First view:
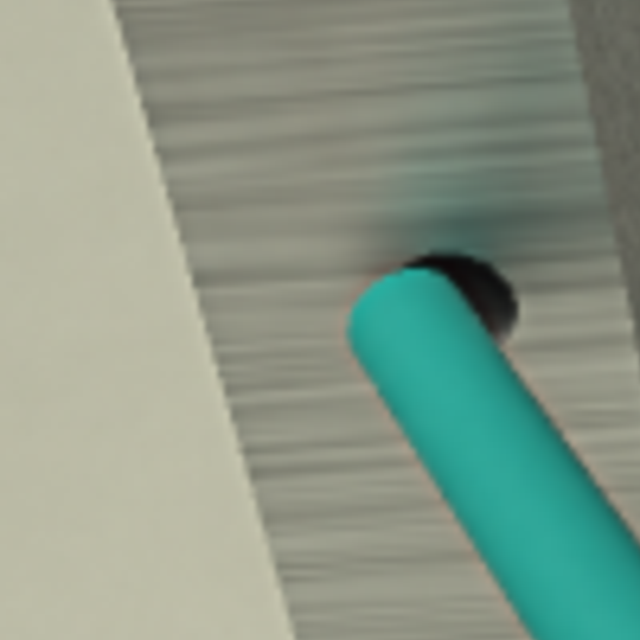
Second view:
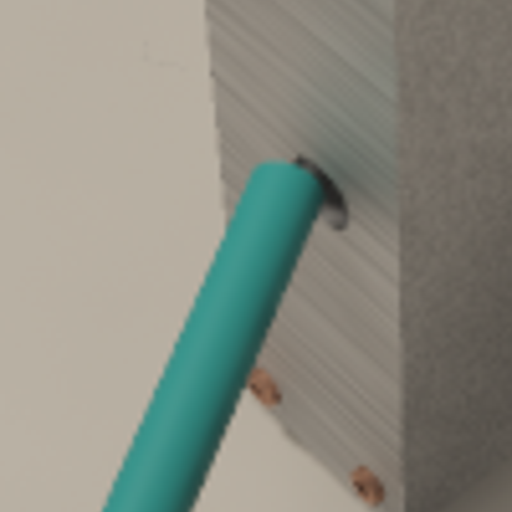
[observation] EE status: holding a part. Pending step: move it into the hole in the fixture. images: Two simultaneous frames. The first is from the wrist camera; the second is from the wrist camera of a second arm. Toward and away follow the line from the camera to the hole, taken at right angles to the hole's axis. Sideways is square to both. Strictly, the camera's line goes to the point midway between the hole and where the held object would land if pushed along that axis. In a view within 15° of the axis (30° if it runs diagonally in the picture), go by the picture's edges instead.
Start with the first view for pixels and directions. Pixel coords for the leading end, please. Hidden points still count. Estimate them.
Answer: (406, 322)
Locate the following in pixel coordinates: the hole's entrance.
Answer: (453, 306)
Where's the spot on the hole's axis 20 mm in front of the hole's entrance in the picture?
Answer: (382, 487)
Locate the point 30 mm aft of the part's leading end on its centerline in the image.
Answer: (556, 545)
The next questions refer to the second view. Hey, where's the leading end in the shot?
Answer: (287, 187)
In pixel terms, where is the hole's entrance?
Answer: (320, 193)
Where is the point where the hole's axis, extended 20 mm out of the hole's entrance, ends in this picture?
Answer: (170, 299)
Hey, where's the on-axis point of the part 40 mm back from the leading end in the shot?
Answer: (152, 499)
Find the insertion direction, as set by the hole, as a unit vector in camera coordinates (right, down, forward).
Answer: [0.75, -0.54, 0.38]
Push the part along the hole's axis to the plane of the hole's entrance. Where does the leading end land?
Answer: (303, 175)
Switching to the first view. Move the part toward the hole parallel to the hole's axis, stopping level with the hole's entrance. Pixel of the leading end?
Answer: (413, 304)
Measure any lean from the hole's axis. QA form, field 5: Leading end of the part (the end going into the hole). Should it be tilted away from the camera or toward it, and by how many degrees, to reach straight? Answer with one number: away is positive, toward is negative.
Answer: -16°
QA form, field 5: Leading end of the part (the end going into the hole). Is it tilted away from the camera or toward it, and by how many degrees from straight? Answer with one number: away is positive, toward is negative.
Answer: 16°
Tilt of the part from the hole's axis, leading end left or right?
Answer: Left
